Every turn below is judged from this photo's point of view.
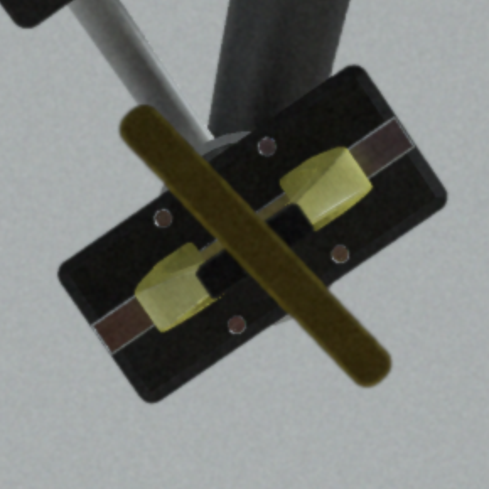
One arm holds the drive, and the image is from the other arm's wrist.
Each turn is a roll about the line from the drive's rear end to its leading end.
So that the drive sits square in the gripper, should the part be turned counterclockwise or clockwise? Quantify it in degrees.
Clockwise, 9°
